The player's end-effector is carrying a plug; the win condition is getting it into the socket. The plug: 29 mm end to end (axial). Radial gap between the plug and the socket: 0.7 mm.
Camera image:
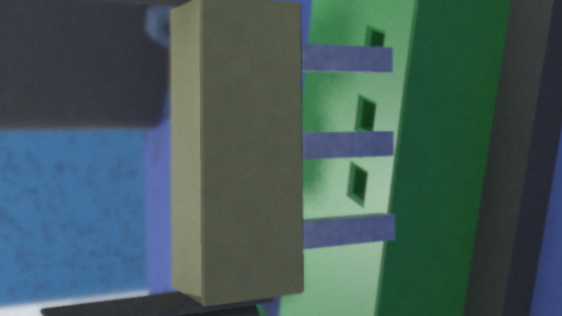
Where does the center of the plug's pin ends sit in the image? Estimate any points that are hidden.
(387, 143)
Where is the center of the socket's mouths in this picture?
(365, 116)
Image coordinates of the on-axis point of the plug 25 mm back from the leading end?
(219, 148)
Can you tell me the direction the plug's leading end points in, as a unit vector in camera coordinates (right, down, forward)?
[0.84, 0.00, 0.54]
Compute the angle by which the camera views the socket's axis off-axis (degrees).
61 deg
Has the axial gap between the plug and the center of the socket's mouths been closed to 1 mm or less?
No
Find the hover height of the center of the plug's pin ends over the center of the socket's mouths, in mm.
7 mm
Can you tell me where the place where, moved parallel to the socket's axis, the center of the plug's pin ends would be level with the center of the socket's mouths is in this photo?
(425, 142)
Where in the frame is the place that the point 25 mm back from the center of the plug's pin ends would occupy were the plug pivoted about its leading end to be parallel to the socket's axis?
(219, 148)
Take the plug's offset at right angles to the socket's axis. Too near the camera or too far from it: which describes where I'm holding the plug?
Too near the camera.
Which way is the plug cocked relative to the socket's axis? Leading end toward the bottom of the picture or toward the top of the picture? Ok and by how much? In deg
0 deg
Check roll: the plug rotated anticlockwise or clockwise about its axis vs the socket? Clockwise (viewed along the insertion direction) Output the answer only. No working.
Anticlockwise
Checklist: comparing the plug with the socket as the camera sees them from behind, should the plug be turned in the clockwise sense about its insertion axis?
Yes
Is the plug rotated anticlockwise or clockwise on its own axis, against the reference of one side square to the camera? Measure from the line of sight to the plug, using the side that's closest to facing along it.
Clockwise
